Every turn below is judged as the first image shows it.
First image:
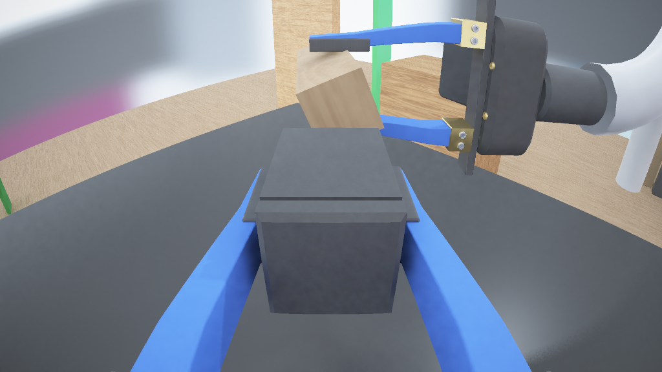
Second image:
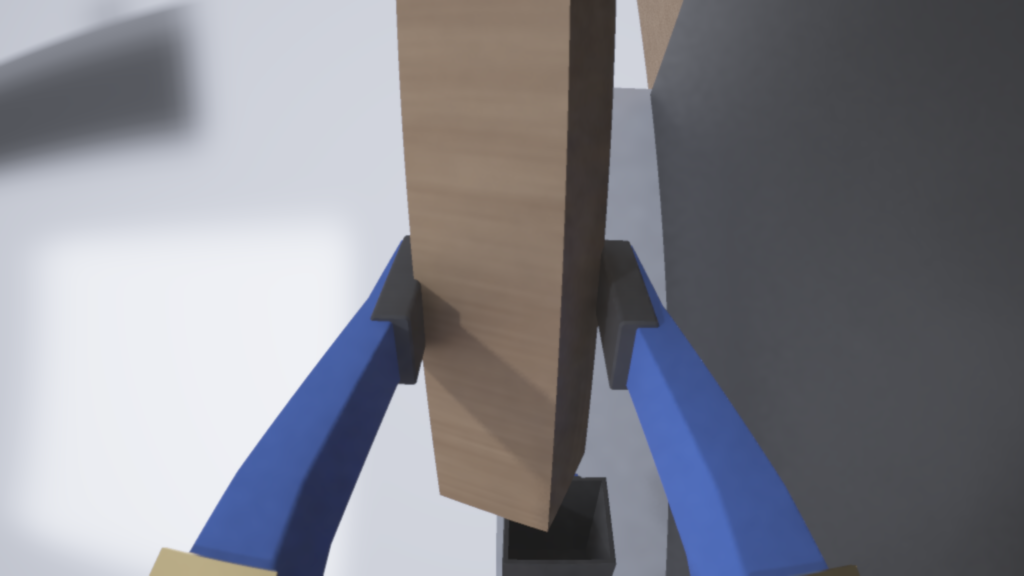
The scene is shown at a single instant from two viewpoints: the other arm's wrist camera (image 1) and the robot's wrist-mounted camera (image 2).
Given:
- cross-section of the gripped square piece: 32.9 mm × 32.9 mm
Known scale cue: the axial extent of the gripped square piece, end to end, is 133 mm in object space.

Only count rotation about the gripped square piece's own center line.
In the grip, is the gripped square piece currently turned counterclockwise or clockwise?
Counterclockwise
